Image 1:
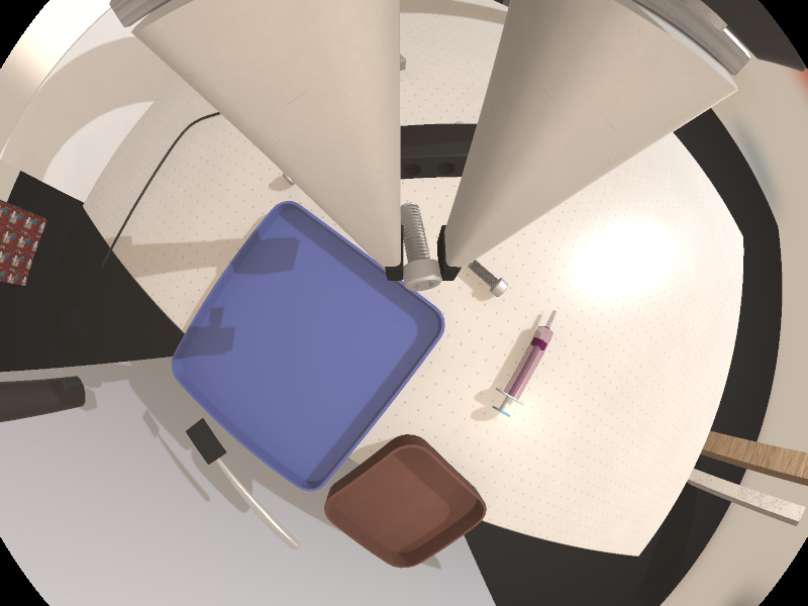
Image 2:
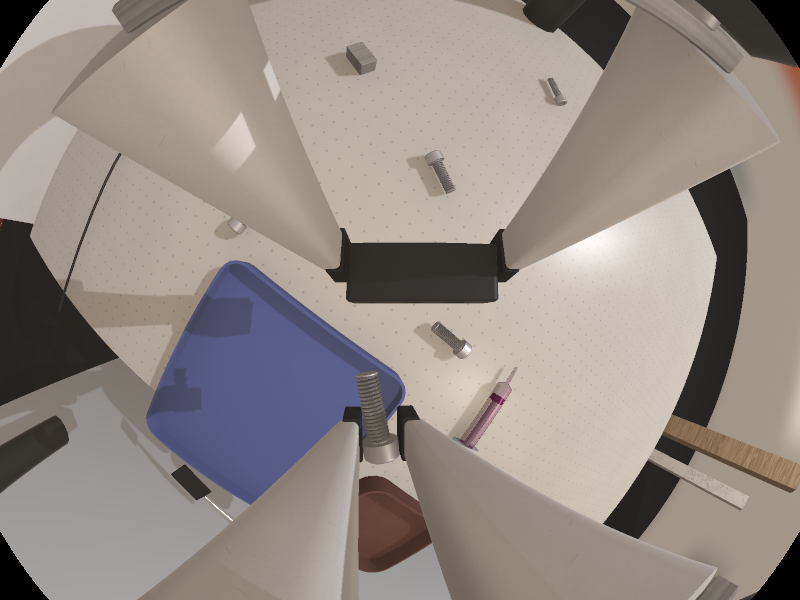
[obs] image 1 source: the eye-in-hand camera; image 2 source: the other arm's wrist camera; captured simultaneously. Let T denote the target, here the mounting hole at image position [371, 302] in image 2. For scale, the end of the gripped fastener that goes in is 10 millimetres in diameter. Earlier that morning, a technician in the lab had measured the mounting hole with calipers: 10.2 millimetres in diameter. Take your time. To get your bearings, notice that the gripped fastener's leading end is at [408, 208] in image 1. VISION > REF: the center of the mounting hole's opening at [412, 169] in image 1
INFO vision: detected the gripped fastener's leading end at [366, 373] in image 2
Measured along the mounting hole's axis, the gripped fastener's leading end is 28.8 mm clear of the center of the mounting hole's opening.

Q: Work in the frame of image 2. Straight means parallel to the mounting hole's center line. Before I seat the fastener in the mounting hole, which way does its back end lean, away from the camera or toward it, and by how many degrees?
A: Toward the camera, by 3.3 degrees.

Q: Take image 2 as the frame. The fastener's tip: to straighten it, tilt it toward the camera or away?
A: Toward, by 3.3°.
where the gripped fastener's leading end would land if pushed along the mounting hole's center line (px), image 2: [365, 301]
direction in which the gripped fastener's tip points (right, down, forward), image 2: [-0.17, -0.98, 0.09]

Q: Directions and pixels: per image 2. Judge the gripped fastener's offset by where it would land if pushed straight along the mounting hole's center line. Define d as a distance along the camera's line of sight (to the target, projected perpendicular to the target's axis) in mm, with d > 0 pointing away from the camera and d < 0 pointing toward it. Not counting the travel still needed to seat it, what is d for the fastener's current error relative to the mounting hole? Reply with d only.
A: -8.3

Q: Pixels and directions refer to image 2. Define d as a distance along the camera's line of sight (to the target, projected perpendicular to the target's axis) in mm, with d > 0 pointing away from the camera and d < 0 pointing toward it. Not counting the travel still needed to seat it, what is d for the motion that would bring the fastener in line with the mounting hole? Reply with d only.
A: 8.3
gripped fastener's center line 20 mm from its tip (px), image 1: [416, 247]
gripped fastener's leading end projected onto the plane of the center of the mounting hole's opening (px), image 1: [407, 160]
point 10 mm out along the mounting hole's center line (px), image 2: [371, 326]
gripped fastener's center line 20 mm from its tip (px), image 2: [375, 419]
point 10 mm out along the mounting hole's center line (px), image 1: [412, 185]

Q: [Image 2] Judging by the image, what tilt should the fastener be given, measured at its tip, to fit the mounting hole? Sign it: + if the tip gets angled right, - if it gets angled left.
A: 9.3°

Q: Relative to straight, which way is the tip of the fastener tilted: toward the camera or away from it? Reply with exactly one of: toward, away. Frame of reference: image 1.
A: away

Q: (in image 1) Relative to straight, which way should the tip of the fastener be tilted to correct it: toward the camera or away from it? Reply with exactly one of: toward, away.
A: toward
